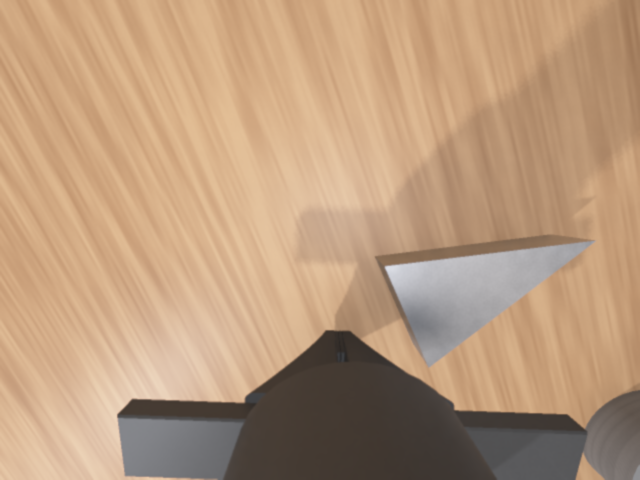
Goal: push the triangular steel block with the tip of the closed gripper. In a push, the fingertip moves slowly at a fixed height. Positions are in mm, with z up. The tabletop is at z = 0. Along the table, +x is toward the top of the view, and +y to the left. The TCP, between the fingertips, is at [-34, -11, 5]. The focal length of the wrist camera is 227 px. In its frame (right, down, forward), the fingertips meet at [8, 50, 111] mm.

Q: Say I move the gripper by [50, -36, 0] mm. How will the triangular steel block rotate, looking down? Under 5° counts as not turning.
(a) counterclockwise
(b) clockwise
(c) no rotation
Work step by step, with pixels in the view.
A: The push goes from [337, 342] to [417, 241].
In the view, it goes mostly up.
The center of mass is at [455, 286]. Projected to the push's height, it's at [450, 283].
The push's line passes left of the center of mass.
Pushing up, left of the center of mass, turns it clockwise.
Answer: b
